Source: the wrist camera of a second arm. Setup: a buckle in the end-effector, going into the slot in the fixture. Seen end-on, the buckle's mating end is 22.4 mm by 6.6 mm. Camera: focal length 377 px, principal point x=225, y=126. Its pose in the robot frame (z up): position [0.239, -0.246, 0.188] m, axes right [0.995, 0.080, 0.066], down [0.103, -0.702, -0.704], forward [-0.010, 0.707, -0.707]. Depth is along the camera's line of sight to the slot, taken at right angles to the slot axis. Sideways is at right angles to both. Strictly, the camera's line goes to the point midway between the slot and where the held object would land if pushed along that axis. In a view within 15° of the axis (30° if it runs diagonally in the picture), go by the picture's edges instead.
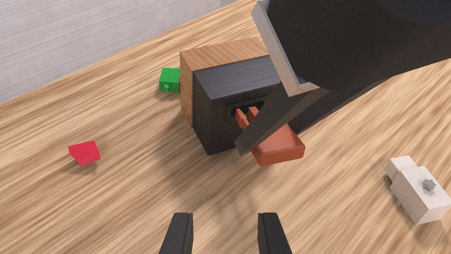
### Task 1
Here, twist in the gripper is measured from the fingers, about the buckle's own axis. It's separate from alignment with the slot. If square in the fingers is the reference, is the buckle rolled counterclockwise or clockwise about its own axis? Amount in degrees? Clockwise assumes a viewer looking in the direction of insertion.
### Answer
Clockwise, 3°
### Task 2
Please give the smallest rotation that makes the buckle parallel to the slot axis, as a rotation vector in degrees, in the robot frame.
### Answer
[8, 4, 6]
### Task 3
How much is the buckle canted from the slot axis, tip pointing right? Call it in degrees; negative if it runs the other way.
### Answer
0
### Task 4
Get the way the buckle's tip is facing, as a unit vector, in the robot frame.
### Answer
[-0.39, 0.91, -0.15]
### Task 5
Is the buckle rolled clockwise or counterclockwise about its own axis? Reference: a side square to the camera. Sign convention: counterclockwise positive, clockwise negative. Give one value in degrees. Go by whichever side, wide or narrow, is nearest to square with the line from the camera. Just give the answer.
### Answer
-33
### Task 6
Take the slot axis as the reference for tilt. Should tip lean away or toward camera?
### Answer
toward
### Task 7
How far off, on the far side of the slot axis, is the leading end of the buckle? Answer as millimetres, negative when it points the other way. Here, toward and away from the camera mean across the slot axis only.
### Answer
-1.6
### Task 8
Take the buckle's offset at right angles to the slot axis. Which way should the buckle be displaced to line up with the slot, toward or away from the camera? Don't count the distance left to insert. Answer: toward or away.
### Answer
away
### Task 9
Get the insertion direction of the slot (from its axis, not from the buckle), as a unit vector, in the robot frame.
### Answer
[-0.48, 0.87, 0.00]
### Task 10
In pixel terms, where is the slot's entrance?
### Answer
x=247, y=108
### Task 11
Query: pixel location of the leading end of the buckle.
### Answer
x=251, y=110
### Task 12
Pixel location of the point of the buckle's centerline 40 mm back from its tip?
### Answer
x=279, y=151
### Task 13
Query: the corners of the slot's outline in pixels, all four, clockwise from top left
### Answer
x=231, y=108, x=264, y=100, x=262, y=108, x=230, y=117
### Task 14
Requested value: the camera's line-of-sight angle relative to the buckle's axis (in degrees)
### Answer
41°
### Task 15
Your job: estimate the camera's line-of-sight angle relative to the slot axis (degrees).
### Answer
51°
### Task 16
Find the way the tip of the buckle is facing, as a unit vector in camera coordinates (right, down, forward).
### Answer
[-0.33, -0.57, 0.75]
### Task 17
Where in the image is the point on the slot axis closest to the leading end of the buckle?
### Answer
x=250, y=113
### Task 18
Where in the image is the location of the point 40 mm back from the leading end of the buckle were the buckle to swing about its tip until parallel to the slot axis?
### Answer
x=284, y=157
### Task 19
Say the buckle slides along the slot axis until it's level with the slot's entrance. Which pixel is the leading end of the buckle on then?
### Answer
x=248, y=106
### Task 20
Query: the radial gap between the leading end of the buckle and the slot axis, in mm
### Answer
1.9 mm
